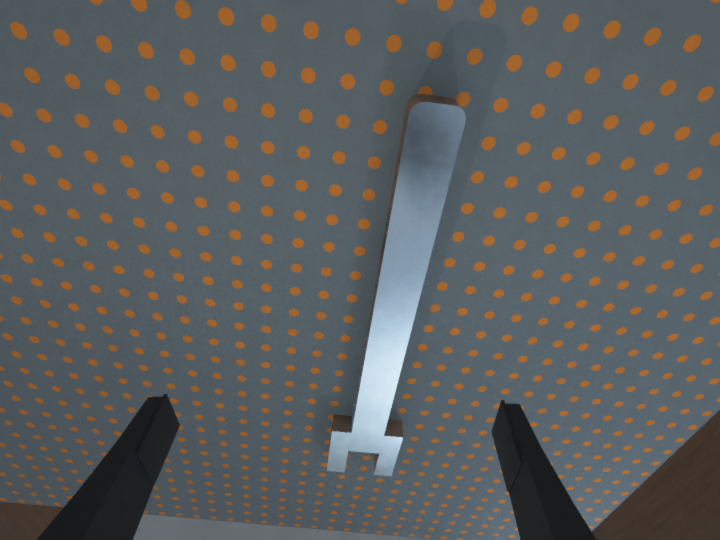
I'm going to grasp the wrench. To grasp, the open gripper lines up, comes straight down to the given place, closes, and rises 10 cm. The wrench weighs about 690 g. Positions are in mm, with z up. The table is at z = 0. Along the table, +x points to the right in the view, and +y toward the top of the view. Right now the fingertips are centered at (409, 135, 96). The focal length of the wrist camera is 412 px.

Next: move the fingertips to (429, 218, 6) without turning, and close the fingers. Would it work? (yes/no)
no
